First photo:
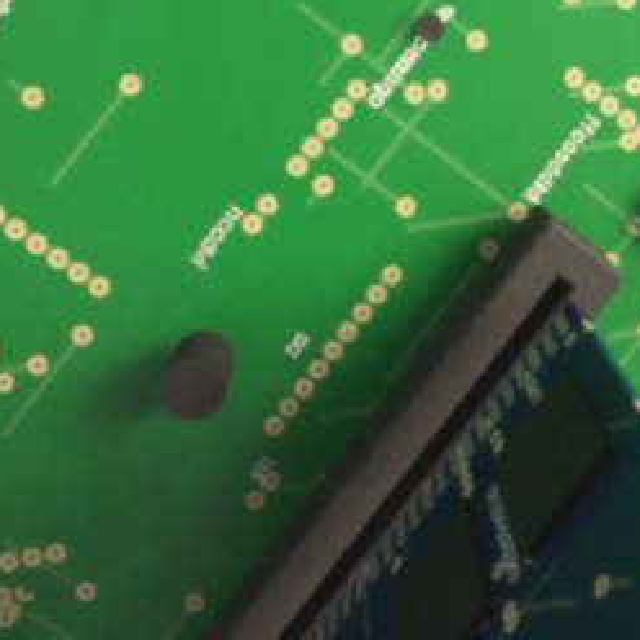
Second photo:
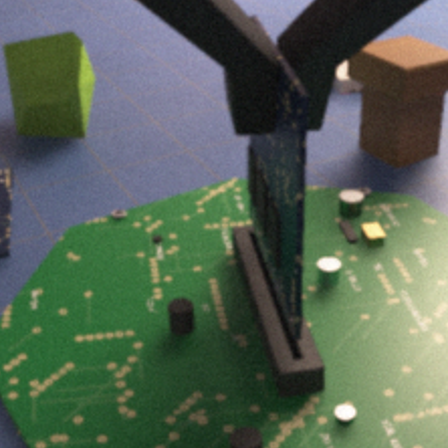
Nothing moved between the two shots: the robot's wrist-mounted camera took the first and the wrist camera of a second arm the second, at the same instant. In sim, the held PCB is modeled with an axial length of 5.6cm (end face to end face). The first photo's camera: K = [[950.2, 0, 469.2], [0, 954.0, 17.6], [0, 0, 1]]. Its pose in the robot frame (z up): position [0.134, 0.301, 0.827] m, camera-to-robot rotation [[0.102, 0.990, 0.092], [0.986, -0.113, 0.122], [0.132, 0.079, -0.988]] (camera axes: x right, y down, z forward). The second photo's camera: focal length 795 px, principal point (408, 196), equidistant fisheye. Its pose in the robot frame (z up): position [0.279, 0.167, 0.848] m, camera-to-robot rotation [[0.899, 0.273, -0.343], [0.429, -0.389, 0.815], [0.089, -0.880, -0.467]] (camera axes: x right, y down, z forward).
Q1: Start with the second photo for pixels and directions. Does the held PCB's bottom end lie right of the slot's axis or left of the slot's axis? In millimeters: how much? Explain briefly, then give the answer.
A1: Leading end at (272, 271), slot at (272, 288)
Gap along the axis ≈ 5.1 mm
Pushed straight in, it lands at (272, 288)
Its miss has a component of 0.1 px right
Scale that way ≈ 4.08 px/mm
Offset = 0.1 / 4.08 = 0.0 mm
Final answer: 0.0 mm
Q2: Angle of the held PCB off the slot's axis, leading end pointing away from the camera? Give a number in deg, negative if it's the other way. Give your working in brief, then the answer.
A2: If it were straight, the held PCB would be seen about 56° from end-on
It's seen about 56° from end-on
Its back end leans 56 - 56 = 0°
Final answer: 0
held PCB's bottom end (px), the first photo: (397, 533)
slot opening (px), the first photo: (395, 501)
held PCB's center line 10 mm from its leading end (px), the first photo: (404, 606)
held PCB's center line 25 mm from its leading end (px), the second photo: (272, 178)
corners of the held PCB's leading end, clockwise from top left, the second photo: (249, 218), (255, 217), (301, 337), (293, 338)
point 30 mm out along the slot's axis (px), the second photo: (272, 178)
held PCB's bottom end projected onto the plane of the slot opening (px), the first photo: (394, 502)
